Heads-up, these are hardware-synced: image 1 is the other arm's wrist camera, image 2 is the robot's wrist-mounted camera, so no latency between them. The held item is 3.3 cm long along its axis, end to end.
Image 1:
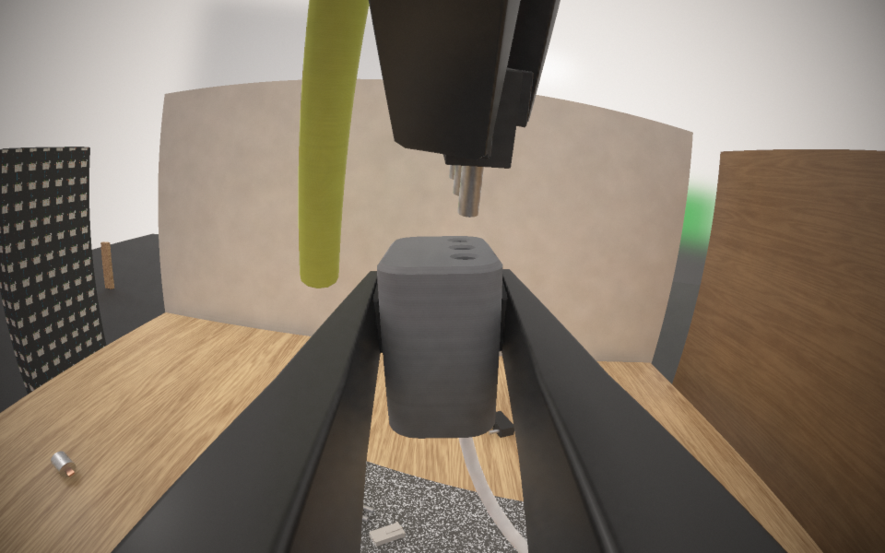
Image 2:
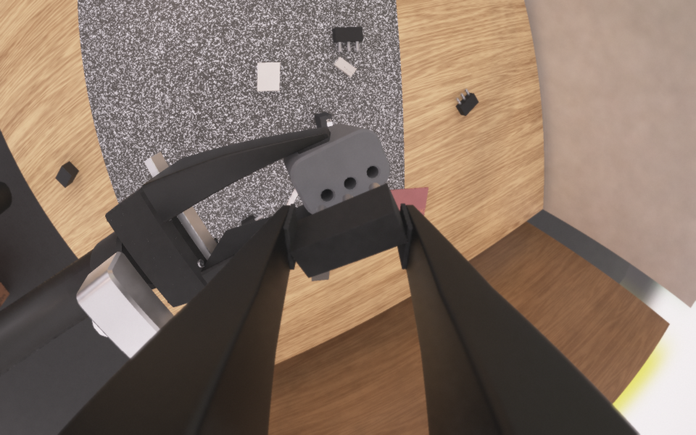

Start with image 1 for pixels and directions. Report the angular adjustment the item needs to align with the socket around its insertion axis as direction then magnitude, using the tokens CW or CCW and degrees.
CW 4

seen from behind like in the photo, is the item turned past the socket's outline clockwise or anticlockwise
anticlockwise

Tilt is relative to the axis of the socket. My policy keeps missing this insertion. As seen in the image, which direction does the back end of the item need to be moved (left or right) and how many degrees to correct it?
Left, 5 degrees

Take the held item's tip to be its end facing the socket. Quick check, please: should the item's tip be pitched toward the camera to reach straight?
Yes

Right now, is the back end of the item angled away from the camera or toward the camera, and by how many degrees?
Toward the camera, 19 degrees

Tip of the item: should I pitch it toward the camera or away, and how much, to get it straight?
Toward, 19°

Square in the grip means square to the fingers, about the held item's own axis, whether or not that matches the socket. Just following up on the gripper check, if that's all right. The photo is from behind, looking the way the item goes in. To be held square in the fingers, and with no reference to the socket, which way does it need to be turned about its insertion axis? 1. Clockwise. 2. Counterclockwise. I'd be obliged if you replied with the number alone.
1

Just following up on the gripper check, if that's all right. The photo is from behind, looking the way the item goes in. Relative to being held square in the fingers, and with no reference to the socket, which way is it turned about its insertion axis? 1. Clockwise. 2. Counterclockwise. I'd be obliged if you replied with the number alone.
2

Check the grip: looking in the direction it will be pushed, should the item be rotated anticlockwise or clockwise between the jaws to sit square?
It should be rotated clockwise between the jaws.

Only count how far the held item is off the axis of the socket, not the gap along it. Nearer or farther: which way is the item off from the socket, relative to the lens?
Nearer
